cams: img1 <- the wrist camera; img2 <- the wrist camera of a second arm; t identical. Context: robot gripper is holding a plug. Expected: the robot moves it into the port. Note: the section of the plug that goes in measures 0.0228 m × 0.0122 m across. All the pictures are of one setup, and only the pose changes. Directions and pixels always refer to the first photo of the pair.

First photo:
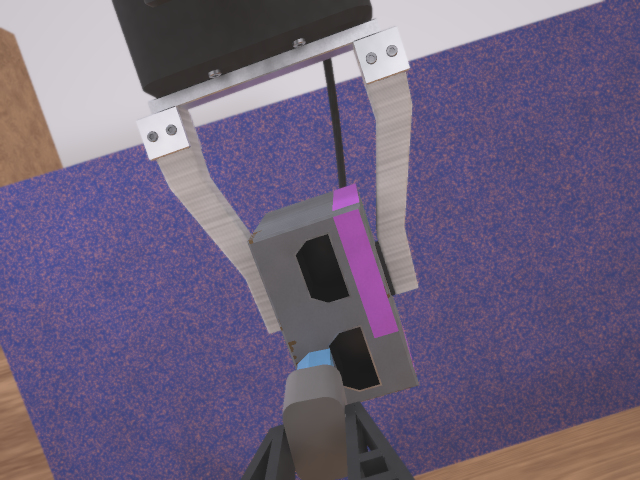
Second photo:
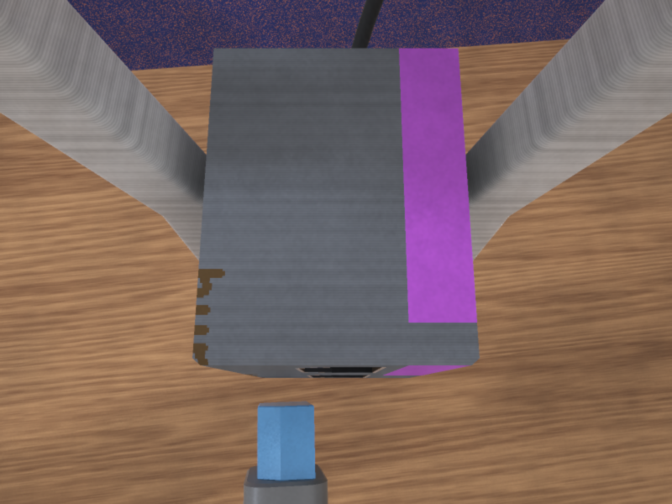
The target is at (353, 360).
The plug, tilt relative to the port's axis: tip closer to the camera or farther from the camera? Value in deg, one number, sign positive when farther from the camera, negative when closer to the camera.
-1

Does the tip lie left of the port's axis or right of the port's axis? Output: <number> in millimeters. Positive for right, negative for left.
-11.9

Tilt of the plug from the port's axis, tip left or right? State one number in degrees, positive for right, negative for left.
-2
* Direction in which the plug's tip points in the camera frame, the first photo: [0.00, -0.26, 0.97]

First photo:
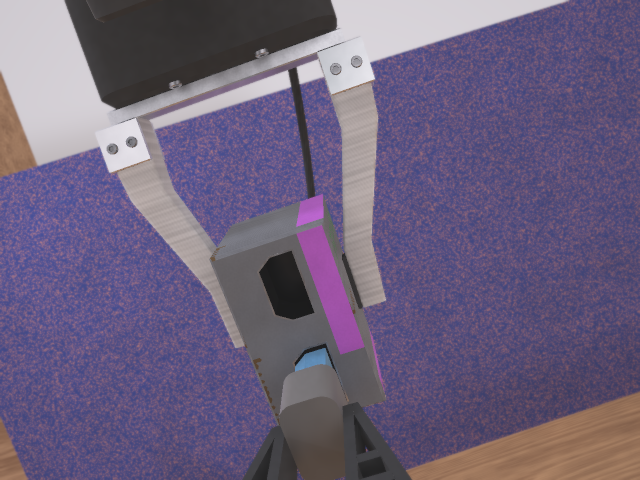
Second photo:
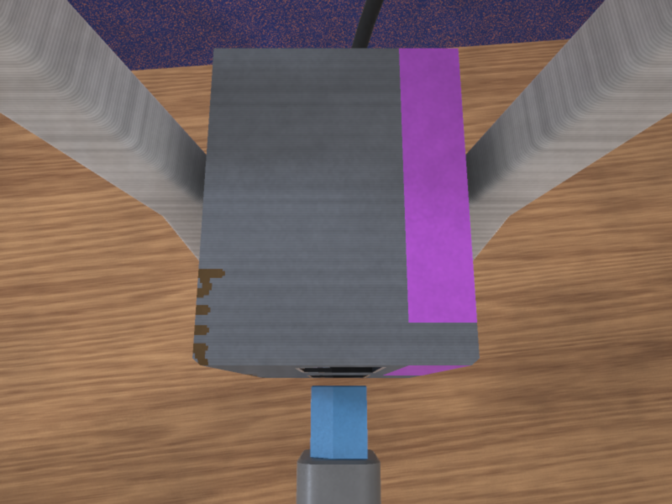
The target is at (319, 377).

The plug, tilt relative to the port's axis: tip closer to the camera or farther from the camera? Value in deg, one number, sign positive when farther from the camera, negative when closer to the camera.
0

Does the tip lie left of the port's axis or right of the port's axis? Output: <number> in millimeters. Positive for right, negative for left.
0.0

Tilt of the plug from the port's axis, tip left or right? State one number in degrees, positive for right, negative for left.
0
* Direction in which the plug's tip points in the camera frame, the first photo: [0.00, -0.26, 0.97]

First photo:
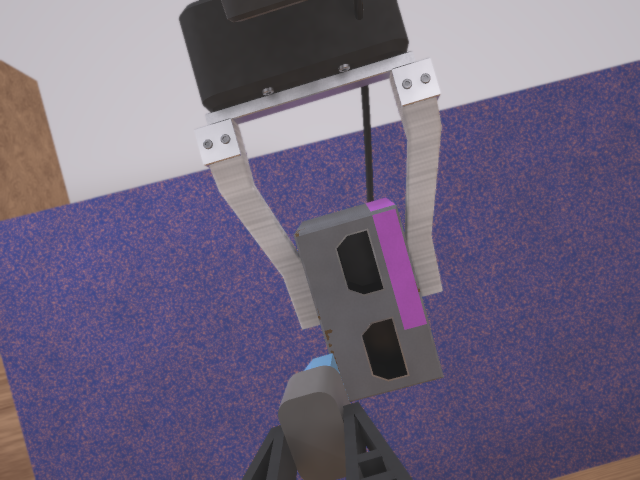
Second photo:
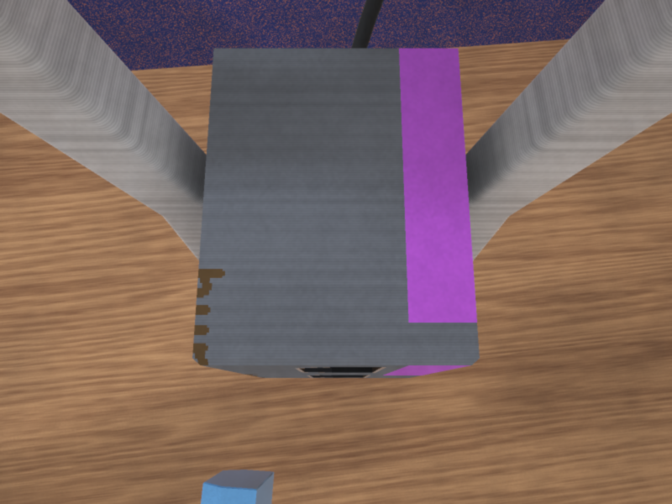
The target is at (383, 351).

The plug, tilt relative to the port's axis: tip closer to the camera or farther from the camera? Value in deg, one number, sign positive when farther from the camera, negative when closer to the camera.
-2

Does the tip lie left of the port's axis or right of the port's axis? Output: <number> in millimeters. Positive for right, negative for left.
-22.1

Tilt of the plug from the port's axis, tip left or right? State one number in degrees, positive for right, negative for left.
3
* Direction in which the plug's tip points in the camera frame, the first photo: [0.09, -0.17, 0.98]

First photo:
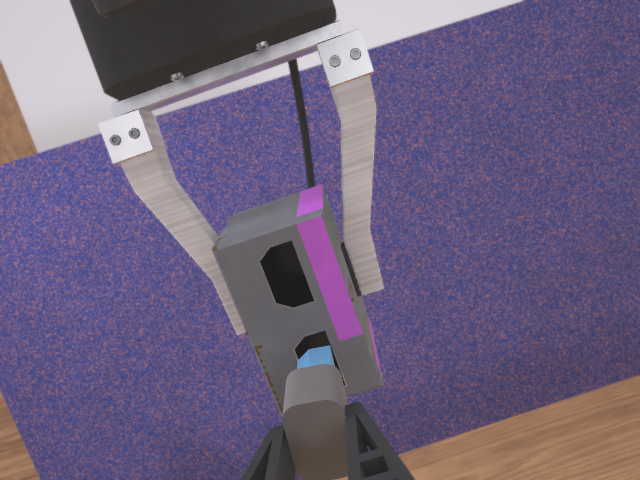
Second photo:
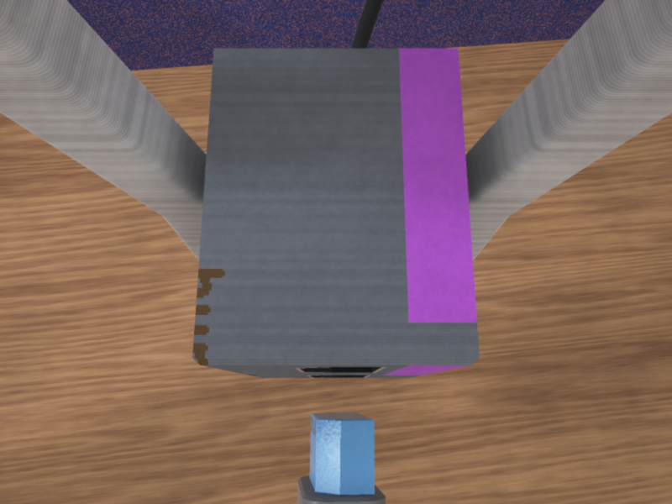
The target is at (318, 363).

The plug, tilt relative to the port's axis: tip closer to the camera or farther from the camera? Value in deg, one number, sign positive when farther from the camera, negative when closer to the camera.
-2

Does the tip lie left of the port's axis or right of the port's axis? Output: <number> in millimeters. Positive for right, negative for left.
0.3

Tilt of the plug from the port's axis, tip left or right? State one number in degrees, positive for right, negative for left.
0
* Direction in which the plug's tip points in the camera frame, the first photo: [0.00, -0.31, 0.95]

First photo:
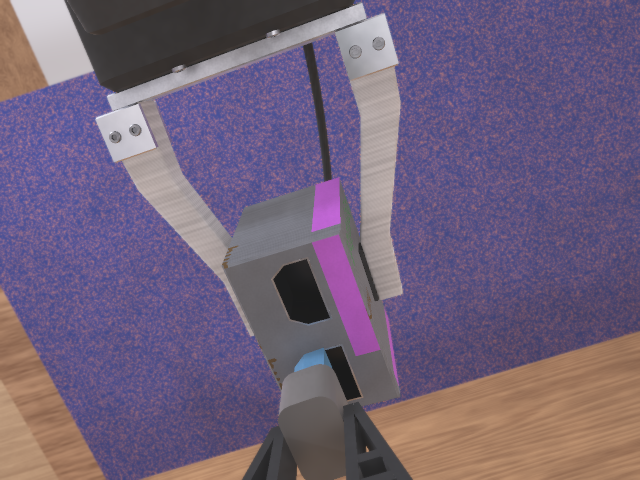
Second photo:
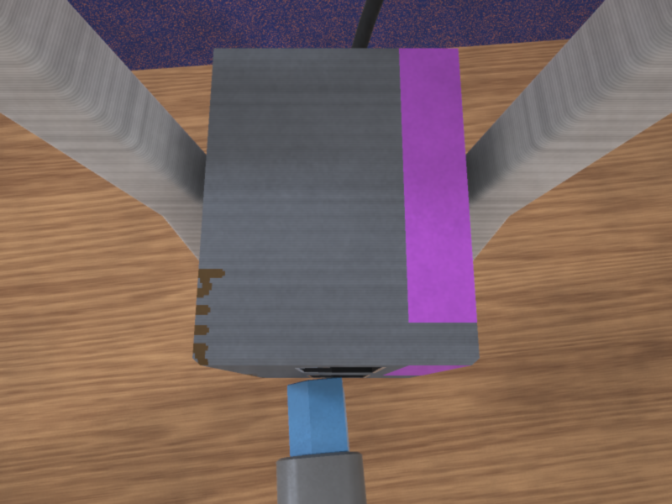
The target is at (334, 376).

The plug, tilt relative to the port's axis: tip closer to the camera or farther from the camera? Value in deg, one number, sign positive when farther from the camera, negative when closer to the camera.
10

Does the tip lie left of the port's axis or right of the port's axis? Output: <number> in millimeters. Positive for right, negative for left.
-5.3

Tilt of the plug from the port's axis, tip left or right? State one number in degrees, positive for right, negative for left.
-1
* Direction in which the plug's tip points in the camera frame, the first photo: [0.00, -0.26, 0.97]
